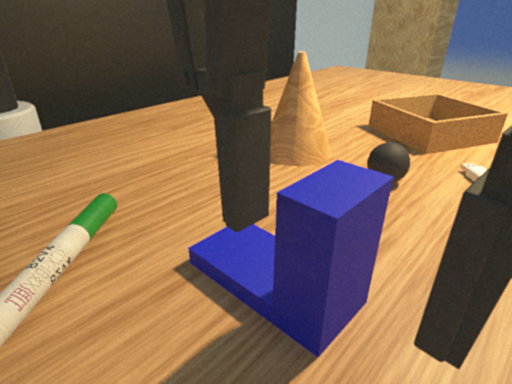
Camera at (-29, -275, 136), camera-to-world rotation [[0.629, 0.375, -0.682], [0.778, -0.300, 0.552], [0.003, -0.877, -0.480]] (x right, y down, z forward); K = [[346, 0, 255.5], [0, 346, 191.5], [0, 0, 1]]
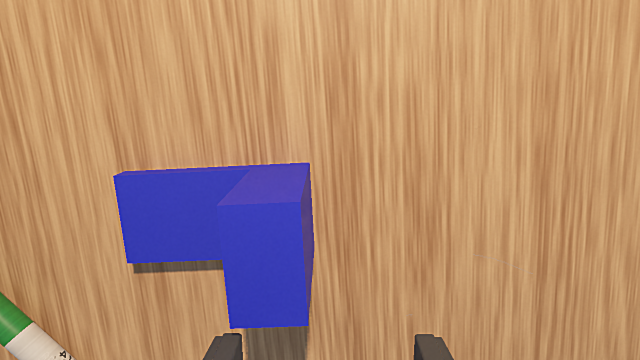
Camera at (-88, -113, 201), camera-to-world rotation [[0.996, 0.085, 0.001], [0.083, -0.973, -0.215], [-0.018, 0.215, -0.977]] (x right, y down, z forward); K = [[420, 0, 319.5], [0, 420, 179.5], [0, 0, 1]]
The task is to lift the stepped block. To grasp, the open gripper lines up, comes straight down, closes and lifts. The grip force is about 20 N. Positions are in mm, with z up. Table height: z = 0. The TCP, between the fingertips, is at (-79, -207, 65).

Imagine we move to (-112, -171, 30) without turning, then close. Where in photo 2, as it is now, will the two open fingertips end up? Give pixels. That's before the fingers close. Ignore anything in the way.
(186, 221) and (331, 221)

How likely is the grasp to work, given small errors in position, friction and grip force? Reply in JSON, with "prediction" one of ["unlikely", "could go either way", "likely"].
{"prediction": "likely"}

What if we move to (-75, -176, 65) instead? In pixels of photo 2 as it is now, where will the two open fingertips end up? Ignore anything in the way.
(259, 274) and (438, 275)

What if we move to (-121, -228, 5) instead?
(184, 311) and (304, 311)
